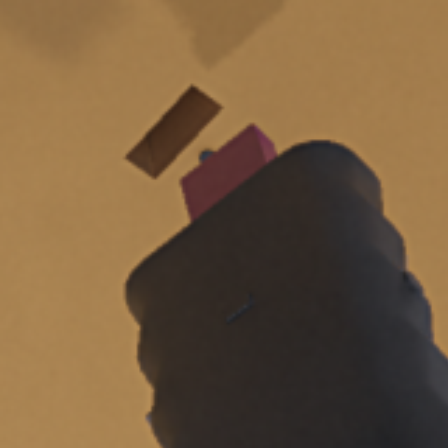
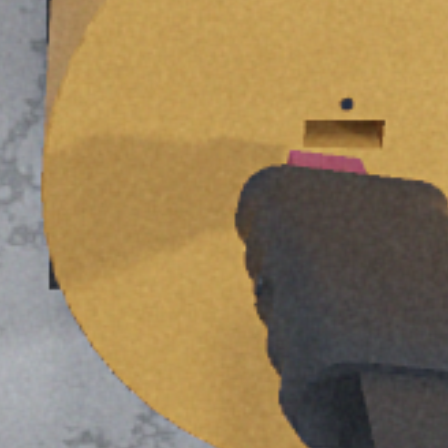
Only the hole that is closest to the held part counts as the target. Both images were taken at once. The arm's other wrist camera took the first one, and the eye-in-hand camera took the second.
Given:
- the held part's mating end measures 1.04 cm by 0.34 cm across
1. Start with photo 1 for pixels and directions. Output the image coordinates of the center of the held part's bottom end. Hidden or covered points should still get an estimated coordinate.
(225, 159)

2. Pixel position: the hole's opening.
(173, 132)

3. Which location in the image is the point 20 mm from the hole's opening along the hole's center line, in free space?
(193, 220)

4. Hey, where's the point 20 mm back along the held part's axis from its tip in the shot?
(258, 267)

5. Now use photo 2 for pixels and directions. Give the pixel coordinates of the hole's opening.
(343, 134)

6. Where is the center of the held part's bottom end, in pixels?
(322, 163)

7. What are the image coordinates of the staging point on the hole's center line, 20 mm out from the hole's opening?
(363, 206)

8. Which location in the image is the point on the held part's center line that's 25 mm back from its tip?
(355, 249)

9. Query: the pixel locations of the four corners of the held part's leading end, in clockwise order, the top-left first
(290, 149), (358, 157), (353, 177), (286, 169)

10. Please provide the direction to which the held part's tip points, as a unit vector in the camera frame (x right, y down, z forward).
[-0.06, -0.45, 0.89]

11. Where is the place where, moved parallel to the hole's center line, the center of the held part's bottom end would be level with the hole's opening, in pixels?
(312, 123)

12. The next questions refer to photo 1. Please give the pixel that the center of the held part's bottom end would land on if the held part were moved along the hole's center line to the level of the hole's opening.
(212, 111)

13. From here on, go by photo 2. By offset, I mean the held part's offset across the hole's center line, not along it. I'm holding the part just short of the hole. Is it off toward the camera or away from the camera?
It's off toward the camera.

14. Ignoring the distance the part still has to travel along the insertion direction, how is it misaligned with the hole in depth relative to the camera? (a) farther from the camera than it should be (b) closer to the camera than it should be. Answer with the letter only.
b

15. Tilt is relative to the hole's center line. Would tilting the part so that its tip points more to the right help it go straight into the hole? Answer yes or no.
yes

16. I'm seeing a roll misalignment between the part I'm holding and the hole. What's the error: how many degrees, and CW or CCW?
8° CW

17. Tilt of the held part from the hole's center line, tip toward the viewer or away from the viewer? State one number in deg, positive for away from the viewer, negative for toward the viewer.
4

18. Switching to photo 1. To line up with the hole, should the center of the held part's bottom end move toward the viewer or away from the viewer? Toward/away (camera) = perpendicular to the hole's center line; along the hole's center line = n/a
Away
